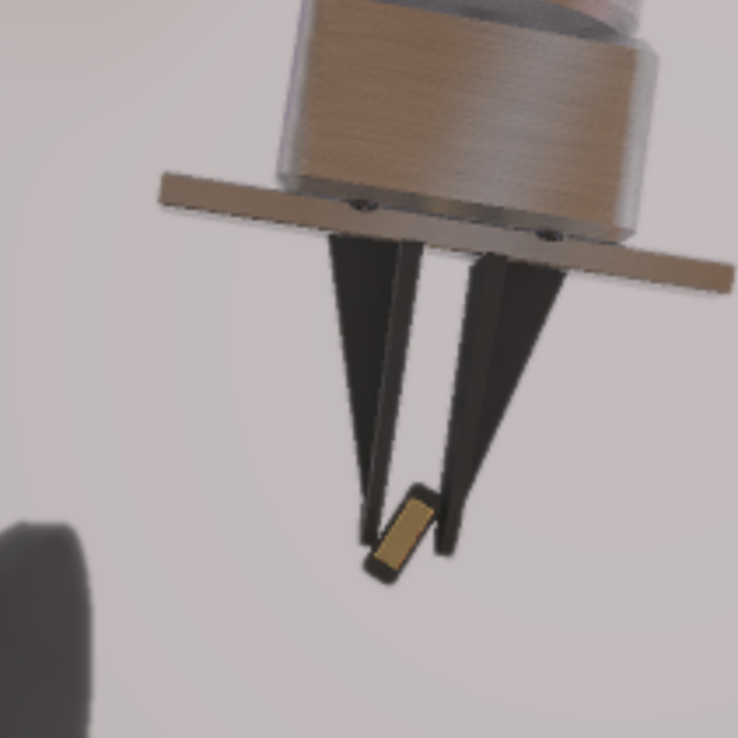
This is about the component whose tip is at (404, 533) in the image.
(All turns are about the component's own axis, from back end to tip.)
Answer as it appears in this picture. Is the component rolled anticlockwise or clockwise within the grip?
Clockwise
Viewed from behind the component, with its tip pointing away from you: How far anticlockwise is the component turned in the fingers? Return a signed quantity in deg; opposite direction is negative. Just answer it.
24
